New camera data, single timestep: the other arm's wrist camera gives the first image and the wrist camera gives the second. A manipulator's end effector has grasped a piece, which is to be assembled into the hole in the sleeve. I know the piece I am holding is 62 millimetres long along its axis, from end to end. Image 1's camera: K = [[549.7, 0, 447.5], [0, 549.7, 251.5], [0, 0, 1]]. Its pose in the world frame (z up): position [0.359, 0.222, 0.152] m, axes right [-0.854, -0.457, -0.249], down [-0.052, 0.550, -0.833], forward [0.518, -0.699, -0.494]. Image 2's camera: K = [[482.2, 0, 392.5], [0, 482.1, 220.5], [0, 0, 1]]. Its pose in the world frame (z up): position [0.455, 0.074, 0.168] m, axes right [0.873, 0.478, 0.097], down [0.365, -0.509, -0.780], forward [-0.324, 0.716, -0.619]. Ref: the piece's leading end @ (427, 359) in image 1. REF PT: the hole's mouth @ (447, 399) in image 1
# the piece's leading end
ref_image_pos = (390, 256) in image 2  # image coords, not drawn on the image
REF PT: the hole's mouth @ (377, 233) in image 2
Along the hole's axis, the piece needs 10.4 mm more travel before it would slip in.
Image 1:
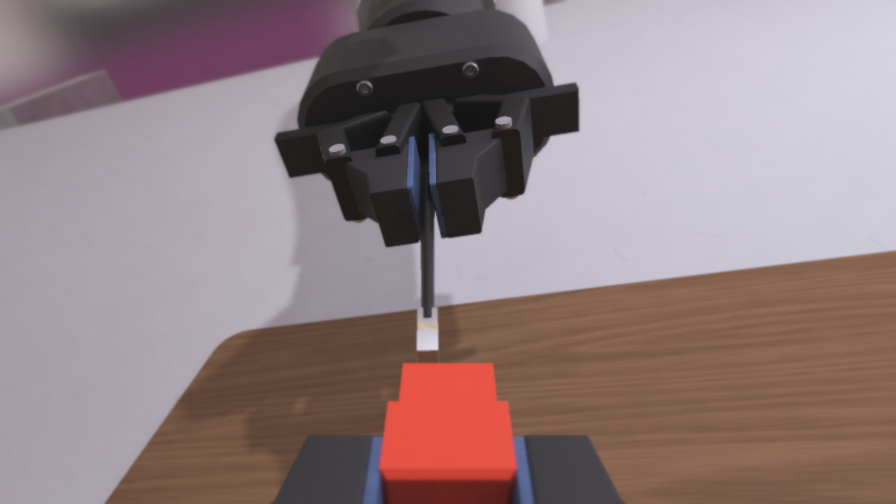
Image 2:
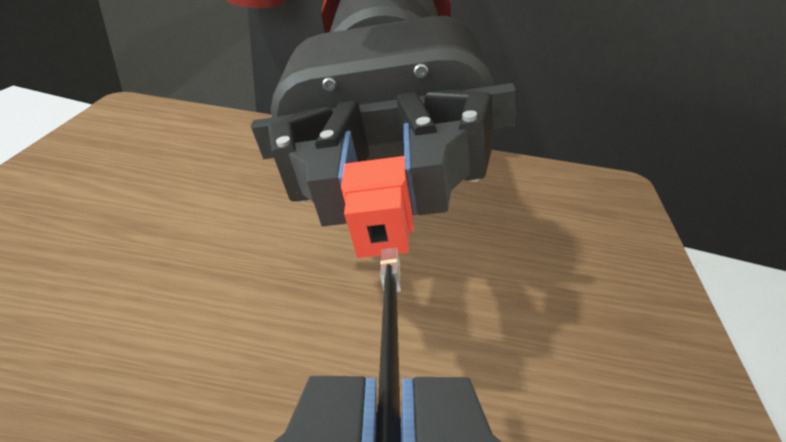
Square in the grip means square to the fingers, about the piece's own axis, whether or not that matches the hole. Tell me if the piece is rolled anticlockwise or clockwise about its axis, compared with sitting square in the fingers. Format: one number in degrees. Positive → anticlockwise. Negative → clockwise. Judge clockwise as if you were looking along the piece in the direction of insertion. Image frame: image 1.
10

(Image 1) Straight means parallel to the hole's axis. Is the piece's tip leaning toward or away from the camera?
It's leaning away from the camera.

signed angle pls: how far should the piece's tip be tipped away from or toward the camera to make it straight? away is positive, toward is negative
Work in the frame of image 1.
-10°

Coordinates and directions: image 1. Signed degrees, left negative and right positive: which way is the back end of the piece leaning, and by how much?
-2°

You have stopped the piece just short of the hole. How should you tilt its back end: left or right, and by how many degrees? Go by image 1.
Right, 2°

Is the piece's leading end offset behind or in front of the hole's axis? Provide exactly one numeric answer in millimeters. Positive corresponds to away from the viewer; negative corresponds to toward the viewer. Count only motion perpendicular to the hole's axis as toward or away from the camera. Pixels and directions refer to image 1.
0

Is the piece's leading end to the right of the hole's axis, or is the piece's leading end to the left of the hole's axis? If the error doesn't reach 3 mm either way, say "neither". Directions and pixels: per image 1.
Left

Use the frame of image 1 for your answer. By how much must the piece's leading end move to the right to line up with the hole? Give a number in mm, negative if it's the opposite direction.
4
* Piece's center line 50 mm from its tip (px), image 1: (427, 213)
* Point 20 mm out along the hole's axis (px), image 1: (447, 331)
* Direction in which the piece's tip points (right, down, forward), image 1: [0.03, 0.63, -0.78]
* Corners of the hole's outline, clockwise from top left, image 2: (367, 226), (384, 224), (388, 241), (371, 243)
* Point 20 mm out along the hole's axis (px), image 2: (375, 286)
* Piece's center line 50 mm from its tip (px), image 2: (389, 417)
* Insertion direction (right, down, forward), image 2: [0.01, -0.64, 0.77]
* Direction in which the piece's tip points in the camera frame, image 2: [0.00, -0.50, 0.87]
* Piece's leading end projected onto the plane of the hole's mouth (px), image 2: (391, 230)
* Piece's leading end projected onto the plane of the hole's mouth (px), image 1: (425, 397)
